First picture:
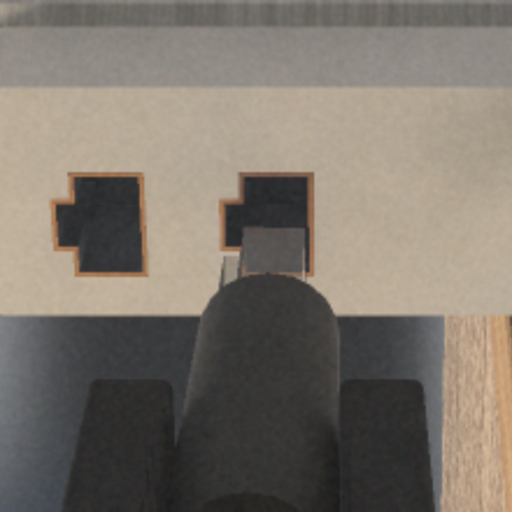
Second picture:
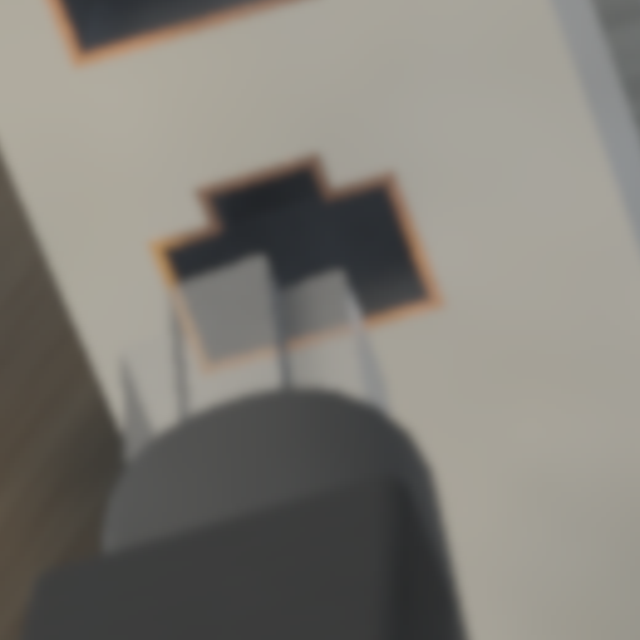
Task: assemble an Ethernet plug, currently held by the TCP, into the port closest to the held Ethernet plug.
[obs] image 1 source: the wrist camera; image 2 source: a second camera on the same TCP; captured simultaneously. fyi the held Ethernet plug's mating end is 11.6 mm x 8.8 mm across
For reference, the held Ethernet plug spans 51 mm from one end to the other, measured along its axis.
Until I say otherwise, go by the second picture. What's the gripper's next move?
Swing the Ethernet plug's rear end 7° left and 4° away from the camera, pivoting on its tip. Shift the Ethernet plug 1.7 mm right and 0.9 mm towards the camera. Then push it straight in.
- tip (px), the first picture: (275, 276)
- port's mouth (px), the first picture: (276, 225)
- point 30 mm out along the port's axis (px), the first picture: (267, 389)
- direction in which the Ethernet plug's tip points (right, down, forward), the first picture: [0.01, -0.24, 0.97]
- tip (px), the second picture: (253, 361)
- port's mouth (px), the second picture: (297, 274)
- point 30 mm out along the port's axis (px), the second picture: (263, 626)
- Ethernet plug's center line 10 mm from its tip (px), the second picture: (266, 465)
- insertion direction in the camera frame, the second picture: [0.00, -0.37, 0.93]
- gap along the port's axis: 7.4 mm
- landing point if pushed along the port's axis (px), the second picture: (262, 285)
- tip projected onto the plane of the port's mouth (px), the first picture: (277, 240)
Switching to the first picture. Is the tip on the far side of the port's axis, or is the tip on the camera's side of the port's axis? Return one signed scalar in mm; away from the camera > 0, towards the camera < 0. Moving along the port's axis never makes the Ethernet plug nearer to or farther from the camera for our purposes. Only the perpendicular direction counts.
1.9
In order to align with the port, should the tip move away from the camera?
no
